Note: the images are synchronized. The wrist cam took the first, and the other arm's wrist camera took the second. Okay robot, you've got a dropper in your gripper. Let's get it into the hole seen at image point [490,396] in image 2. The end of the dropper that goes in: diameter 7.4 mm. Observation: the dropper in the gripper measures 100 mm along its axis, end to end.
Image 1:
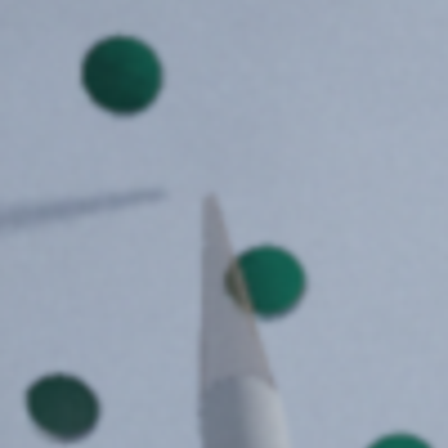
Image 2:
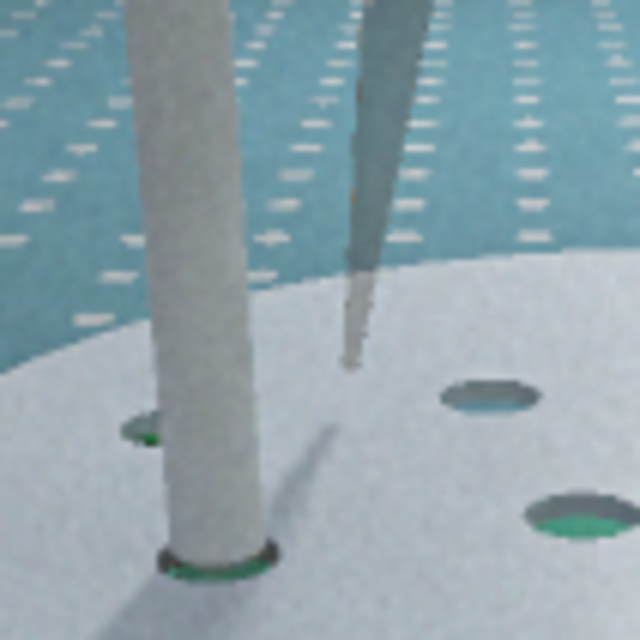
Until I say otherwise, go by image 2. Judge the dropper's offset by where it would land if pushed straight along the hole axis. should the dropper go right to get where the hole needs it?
yes
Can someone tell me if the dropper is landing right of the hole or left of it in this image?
It's landing left of it.
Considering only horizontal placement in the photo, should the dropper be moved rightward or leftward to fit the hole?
It should be moved rightward.
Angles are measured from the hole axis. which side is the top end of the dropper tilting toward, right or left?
right
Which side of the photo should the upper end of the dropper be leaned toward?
The left.
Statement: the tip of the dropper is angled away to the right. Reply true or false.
false
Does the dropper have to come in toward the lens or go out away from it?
out
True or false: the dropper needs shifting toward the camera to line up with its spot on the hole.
False
